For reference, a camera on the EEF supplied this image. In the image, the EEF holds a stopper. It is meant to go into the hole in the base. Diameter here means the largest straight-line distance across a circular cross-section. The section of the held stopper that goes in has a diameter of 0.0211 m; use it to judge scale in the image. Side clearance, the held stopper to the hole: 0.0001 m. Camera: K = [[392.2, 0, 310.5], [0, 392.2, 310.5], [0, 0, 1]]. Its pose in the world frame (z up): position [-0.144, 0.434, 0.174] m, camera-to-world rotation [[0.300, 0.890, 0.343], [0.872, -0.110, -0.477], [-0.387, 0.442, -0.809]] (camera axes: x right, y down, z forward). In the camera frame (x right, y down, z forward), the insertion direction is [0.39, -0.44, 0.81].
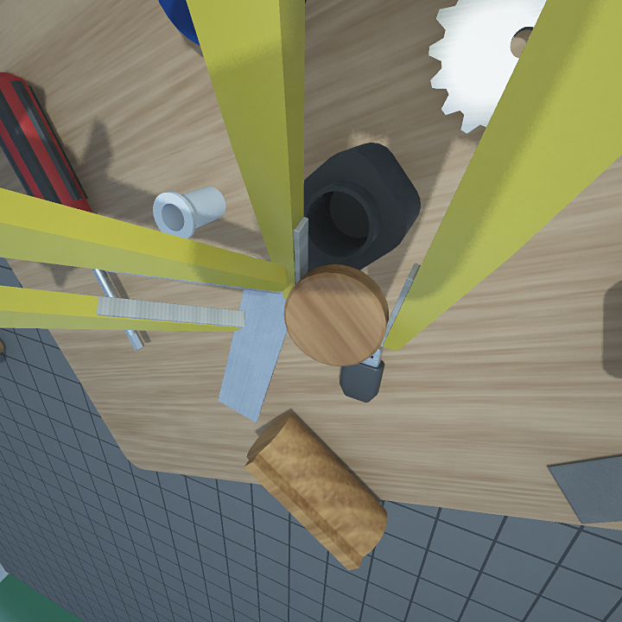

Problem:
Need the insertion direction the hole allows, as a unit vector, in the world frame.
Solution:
[0.00, 0.00, -1.00]
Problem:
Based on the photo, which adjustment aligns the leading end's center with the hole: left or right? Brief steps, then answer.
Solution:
Leading end at [349, 291], hole at [336, 225]
Gap along the axis ≈ 4.3 mm
Pushed straight in, it lands at [353, 286]
Its miss has a component of 19.2 px right
Scale that way ≈ 2.93 px/mm
Offset = 19.2 / 2.93 = 6.6 mm
Answer: Left
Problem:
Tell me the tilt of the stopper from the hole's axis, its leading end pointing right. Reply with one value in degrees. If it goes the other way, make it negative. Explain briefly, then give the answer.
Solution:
Leading end at [349, 291]
20 mm back along its center line: [334, 318]
If it were straight, that would be at [327, 319]
The difference has a component of 6.7 px right
At about 3.35 px/mm, that's 6.7 / 3.35 = 2.0 mm
Its tail end leans asin(2.0 / 20) = 6° that way, so its leading end points left
Answer: -6
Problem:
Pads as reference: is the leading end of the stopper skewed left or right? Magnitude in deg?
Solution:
Left, 5°
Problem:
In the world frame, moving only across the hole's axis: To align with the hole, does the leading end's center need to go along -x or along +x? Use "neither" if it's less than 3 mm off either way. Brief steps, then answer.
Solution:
Move right ≈ -6.5 mm, along [0.33, 0.95, 0.00]
Move toward the bottom of the picture ≈ -20.3 mm, along [0.95, -0.33, 0.00]
x: -6.5 × 0.33 + -20.3 × 0.95 = -21.4 mm
Answer: -x
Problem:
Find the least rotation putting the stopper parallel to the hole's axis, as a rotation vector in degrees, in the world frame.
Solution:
[6, 0, 0]
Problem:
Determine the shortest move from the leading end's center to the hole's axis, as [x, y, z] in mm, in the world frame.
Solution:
[-21.3, 0.4, 0.0]
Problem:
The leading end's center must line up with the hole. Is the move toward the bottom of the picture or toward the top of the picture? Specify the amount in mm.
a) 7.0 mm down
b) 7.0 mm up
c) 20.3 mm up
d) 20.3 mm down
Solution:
c
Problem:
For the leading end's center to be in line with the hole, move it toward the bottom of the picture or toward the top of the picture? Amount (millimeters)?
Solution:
Up, 20.3 mm
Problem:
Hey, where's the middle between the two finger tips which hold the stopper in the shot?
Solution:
[341, 320]
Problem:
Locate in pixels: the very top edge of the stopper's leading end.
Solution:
[350, 267]
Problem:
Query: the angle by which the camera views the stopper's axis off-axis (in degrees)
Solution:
26°
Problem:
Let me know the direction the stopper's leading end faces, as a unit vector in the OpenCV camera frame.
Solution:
[0.29, -0.43, 0.85]
